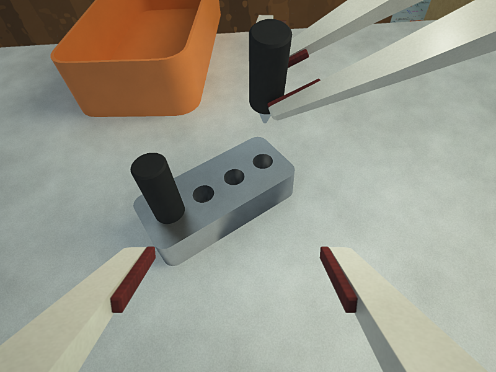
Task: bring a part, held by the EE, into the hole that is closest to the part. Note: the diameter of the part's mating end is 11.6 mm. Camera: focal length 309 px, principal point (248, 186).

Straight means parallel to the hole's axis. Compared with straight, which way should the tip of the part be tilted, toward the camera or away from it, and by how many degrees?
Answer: Toward the camera, 11.4°
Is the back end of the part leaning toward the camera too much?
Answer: Yes
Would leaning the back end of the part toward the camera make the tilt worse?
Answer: Yes
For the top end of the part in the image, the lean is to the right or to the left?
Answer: right
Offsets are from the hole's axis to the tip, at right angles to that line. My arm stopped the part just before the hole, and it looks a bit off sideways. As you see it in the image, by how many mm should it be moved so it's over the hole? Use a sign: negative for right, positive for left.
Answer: +1.9 mm
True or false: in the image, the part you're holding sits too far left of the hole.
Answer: False
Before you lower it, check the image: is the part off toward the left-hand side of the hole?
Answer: No
